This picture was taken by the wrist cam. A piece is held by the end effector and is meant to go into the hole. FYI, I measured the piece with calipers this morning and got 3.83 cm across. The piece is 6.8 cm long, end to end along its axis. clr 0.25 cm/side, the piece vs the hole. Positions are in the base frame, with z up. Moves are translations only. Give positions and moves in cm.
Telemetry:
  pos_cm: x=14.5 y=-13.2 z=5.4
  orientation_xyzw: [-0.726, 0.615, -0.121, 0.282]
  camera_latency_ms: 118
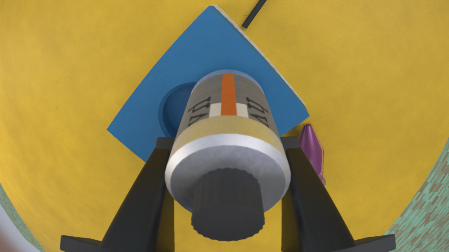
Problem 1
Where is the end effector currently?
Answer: x=14.5 y=-13.2 z=5.4
